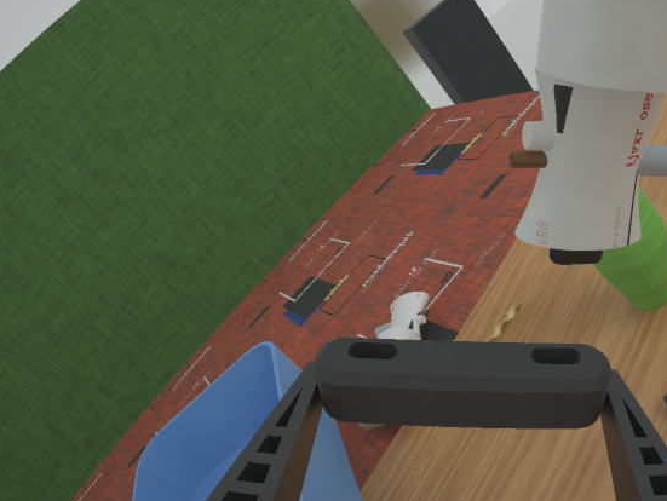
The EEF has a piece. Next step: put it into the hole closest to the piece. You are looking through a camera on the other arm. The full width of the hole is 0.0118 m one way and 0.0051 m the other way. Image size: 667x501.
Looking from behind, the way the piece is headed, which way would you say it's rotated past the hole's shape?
Counterclockwise.
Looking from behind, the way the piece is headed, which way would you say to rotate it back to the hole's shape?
Clockwise.
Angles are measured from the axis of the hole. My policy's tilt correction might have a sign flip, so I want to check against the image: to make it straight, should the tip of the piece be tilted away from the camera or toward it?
The tip should be tilted away from the camera.
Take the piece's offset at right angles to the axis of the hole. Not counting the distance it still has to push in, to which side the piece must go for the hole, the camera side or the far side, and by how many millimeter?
To the camera side, 1.7 mm.
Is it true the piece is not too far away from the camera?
No
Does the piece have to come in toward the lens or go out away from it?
in
